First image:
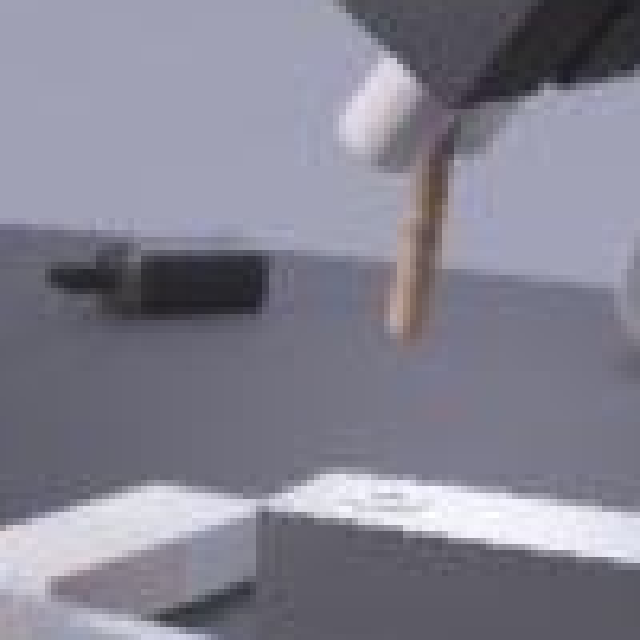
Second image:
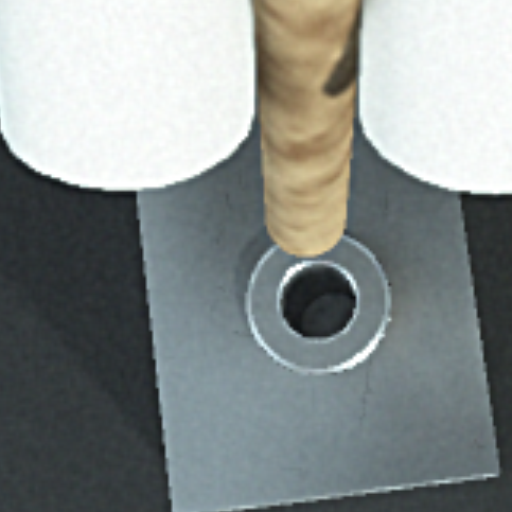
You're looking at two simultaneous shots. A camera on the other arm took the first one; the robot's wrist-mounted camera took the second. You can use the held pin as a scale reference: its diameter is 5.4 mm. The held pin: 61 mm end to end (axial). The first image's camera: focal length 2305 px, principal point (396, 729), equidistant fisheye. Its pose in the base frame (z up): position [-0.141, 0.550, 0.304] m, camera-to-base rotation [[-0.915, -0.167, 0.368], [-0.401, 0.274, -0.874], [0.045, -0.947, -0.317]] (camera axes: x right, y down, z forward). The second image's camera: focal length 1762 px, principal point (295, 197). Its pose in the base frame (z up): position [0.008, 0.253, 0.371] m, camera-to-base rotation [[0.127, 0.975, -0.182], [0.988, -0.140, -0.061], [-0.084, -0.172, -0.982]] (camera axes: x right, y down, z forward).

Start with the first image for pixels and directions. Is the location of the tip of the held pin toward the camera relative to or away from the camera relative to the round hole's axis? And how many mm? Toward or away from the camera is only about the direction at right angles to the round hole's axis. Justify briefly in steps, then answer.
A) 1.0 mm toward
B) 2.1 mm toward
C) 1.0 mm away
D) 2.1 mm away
Tip at (407, 334), round hole at (387, 495)
Gap along the axis ≈ 24.5 mm
Pushed straight in, it lands at (399, 498)
Its miss has a component of 3.2 px toward the camera
Scale that way ≈ 1.49 px/mm
Offset = 3.2 / 1.49 = 2.1 mm
Answer: B
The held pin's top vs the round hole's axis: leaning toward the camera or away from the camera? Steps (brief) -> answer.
If it were straight, the held pin would be seen about 81° from end-on
It's seen about 73° from end-on
Its top leans 81 - 73 = 8° toward the camera, so its tip points away from the camera
Answer: Toward
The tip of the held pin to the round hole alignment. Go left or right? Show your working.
Tip at (407, 334), round hole at (387, 495)
Gap along the axis ≈ 24.5 mm
Pushed straight in, it lands at (399, 498)
Its miss has a component of 11.6 px right
Scale that way ≈ 6.78 px/mm
Offset = 11.6 / 6.78 = 1.7 mm
Answer: Left
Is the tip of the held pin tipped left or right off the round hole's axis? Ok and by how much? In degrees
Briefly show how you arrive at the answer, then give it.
Tip at (407, 334)
20 mm back along its center line: (427, 201)
If it were straight, that would be at (413, 196)
The difference has a component of 13.7 px right
At about 7.03 px/mm, that's 13.7 / 7.03 = 1.9 mm
Its top leans asin(1.9 / 20) = 5° that way, so its tip points left
Answer: 5 degrees left
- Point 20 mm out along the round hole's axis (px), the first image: (393, 361)
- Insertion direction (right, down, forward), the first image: [-0.04, 0.95, 0.32]
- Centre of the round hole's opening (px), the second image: (317, 301)
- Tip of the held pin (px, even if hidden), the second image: (305, 221)
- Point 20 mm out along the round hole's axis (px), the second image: (297, 268)
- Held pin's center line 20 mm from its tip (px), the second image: (306, 110)
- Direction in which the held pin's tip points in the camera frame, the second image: [0.00, 0.33, 0.94]
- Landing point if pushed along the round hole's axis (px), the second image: (329, 269)
